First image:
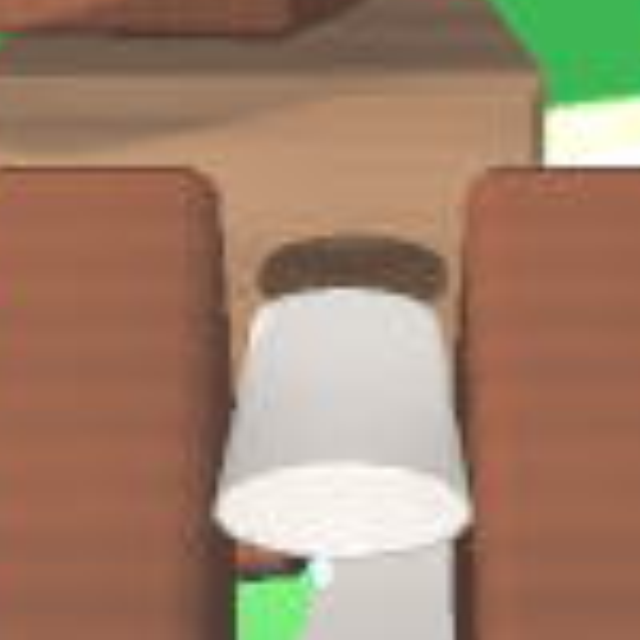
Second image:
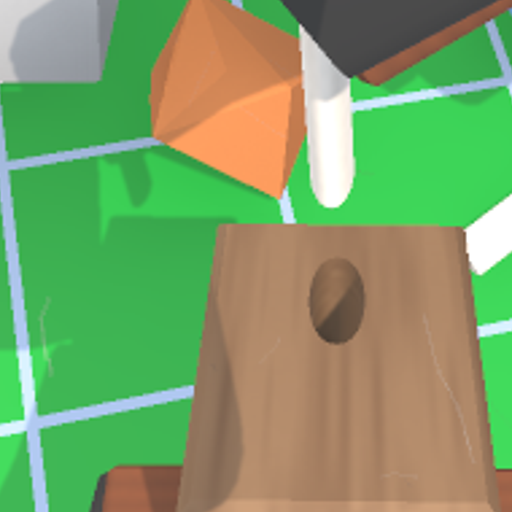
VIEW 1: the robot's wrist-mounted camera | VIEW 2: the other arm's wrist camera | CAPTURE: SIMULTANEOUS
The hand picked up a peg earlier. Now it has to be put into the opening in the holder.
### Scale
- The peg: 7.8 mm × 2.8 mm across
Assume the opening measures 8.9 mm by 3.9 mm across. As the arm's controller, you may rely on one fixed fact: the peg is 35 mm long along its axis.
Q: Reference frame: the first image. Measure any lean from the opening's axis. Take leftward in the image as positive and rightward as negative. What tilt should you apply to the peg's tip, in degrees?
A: 2°

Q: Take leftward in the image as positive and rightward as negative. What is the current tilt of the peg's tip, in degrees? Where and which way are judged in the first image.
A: -2°

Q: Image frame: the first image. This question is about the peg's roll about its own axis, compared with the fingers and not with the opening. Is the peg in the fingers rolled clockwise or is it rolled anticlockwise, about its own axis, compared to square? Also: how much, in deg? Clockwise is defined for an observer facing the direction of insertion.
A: 0°

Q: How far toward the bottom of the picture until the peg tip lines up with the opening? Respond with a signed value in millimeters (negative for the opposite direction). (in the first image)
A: 0.4

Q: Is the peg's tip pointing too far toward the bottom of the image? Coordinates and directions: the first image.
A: Yes

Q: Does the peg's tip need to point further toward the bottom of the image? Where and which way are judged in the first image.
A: No
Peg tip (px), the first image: [346, 322]
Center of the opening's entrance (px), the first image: [353, 276]
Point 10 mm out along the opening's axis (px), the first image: [360, 323]
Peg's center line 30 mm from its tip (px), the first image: [343, 478]
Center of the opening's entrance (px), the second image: [337, 299]
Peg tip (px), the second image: [332, 170]
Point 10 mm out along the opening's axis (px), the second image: [337, 182]
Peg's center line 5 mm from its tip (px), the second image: [328, 105]
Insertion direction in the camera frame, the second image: [0.00, 0.81, 0.58]
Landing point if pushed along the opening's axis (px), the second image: [331, 305]
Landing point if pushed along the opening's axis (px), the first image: [340, 269]
